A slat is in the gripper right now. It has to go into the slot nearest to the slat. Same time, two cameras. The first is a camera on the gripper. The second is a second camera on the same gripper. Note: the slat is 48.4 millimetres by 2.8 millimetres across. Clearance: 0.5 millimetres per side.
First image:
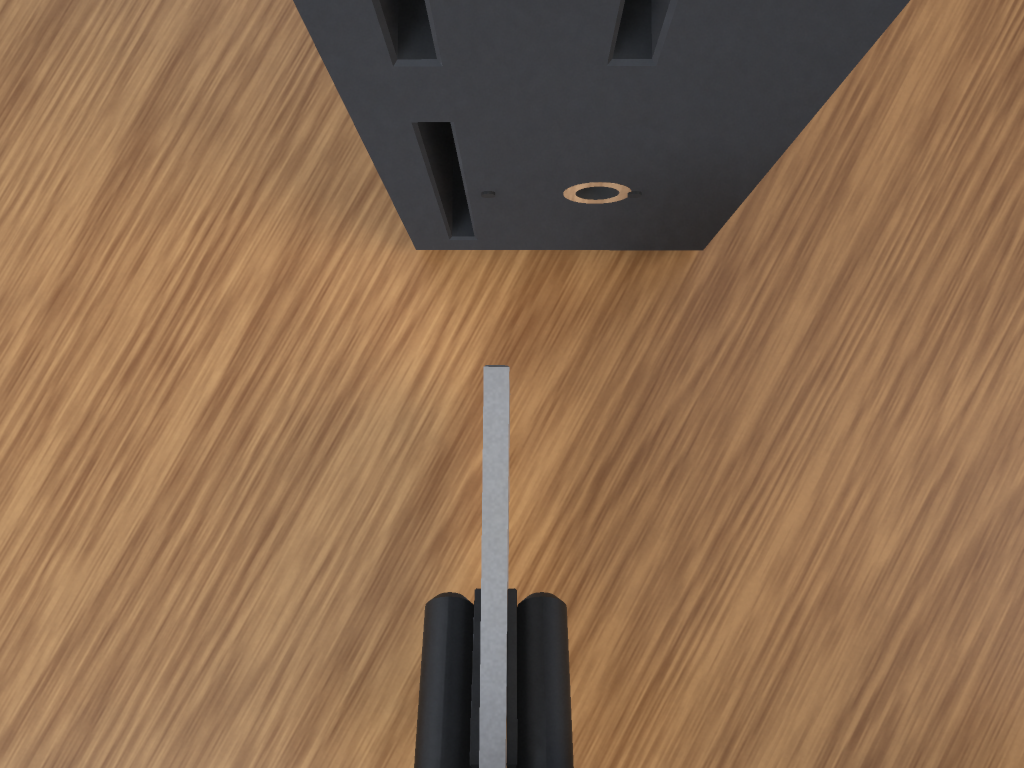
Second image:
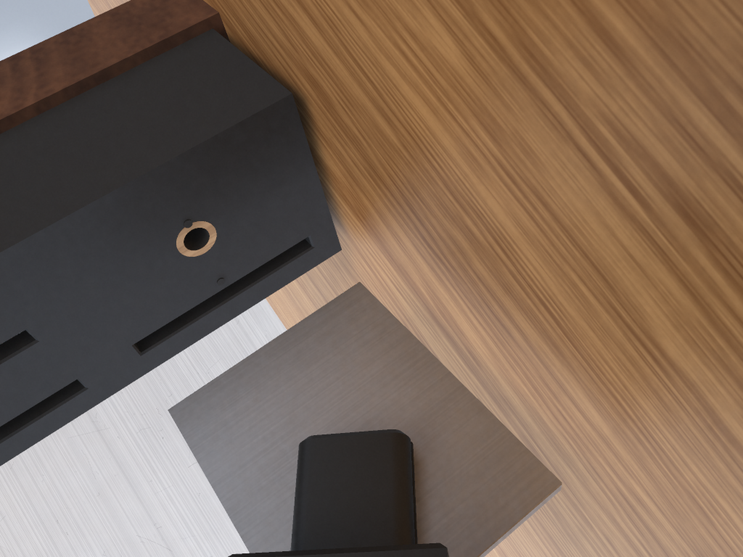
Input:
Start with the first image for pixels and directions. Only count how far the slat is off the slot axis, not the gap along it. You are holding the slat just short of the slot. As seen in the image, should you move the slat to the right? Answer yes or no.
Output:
No
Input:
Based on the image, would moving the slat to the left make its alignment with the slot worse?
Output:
No
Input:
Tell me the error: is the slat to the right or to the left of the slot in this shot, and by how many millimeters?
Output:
To the right, 7 millimeters
